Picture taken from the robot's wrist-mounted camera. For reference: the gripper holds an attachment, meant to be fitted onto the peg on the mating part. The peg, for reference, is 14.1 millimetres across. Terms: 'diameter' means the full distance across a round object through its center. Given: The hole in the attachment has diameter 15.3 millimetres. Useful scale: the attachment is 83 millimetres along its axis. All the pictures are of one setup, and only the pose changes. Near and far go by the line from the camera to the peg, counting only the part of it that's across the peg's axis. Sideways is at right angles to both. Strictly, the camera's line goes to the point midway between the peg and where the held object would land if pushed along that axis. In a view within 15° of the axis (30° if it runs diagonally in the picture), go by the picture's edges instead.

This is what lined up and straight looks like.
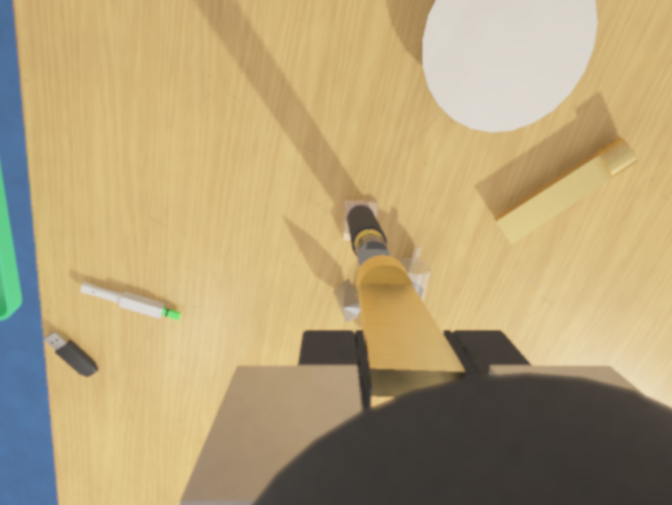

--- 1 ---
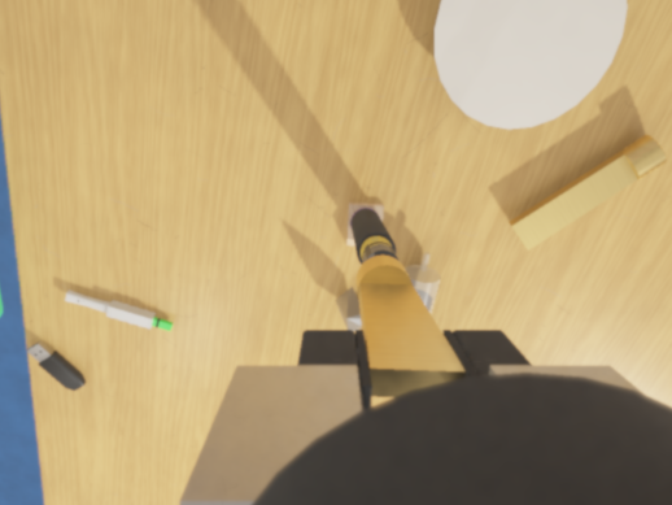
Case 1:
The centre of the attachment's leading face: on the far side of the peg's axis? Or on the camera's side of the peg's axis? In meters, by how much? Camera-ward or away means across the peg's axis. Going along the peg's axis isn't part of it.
Far side, 0.0006 m
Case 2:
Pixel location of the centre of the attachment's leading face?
[381, 280]

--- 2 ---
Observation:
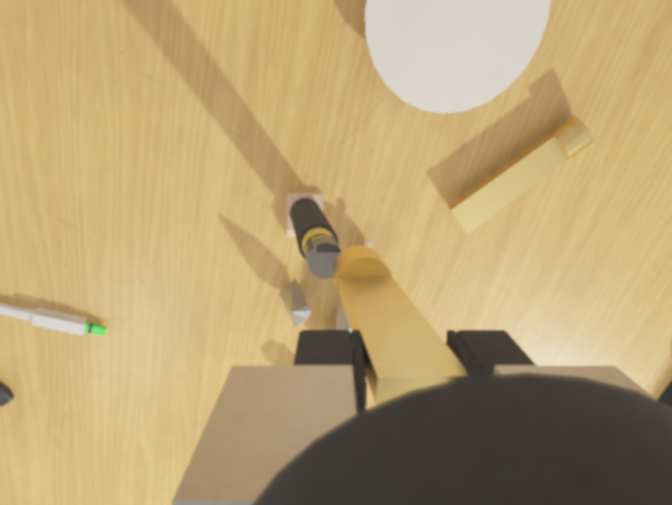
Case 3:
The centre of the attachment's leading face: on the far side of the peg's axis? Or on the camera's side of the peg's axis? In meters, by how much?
Far side, 0.0056 m
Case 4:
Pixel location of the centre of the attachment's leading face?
[357, 270]

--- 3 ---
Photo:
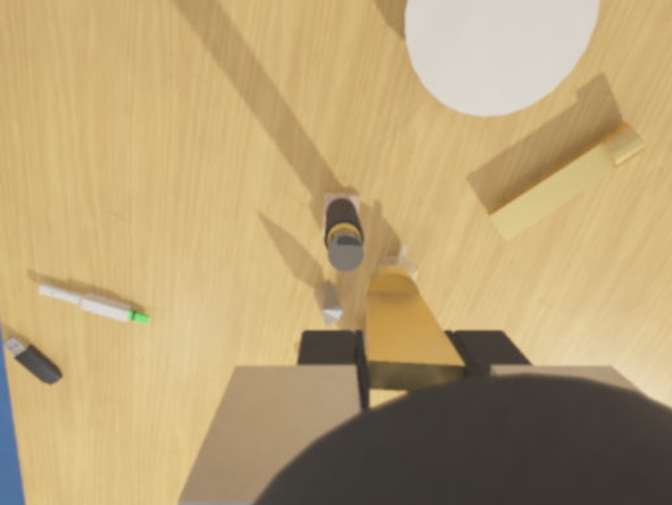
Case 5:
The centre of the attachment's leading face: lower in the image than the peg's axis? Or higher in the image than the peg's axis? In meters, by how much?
Lower, 0.0111 m
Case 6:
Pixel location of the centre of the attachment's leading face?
[390, 290]

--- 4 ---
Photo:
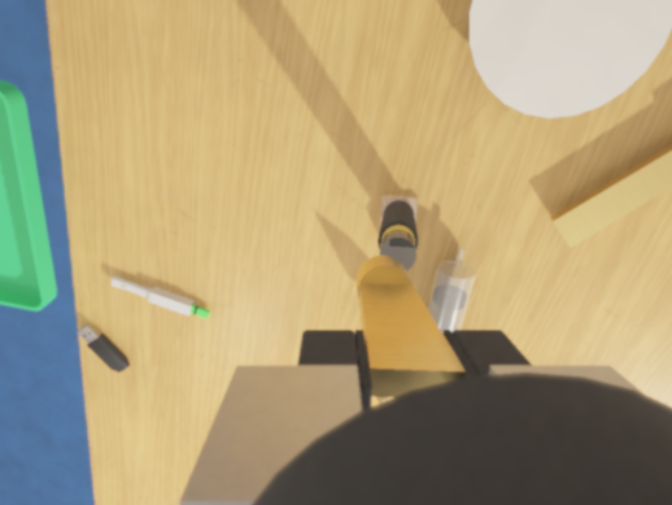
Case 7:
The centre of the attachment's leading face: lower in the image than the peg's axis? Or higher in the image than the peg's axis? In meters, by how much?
Lower, 0.0068 m
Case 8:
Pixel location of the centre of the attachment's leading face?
[381, 280]

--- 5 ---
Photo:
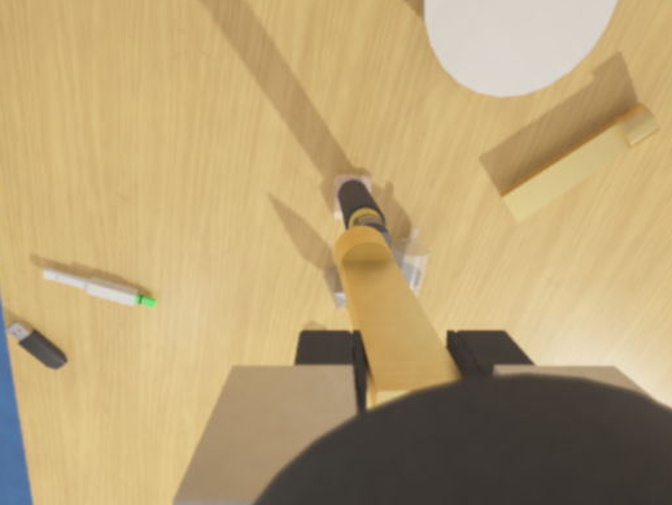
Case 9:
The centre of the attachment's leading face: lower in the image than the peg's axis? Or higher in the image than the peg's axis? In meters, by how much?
Lower, 0.0004 m
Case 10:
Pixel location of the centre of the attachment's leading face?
[359, 250]

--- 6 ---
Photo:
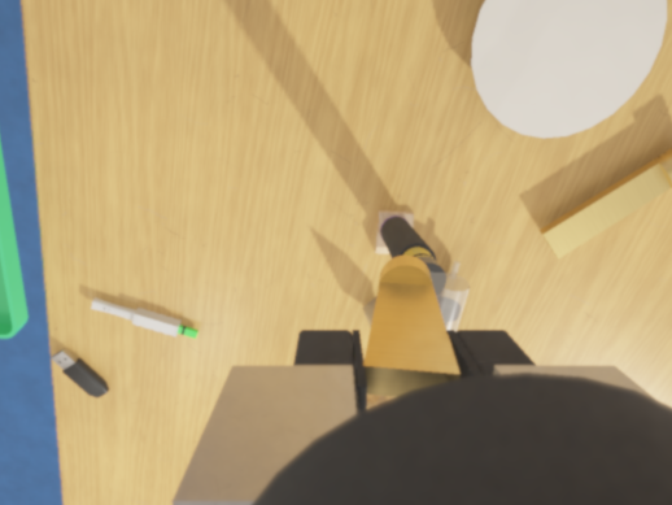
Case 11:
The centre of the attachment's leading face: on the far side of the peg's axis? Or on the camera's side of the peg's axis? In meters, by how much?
Camera's side, 0.0085 m
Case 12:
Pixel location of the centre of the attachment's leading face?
[405, 280]

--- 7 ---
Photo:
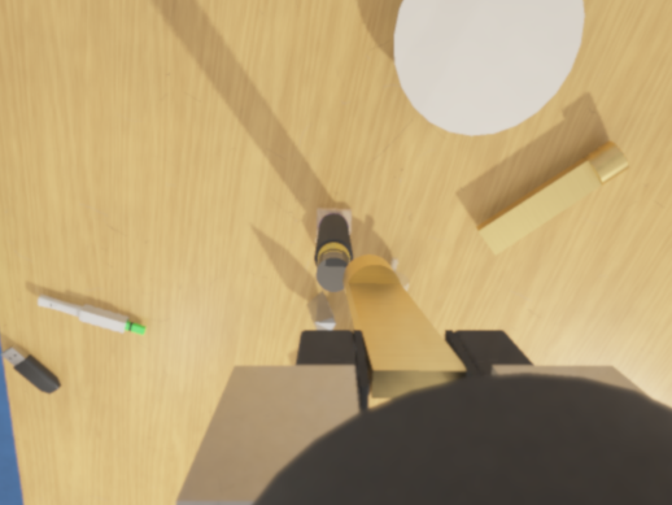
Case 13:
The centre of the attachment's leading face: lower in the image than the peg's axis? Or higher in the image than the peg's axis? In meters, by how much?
Higher, 0.0022 m
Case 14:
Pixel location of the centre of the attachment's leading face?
[368, 279]
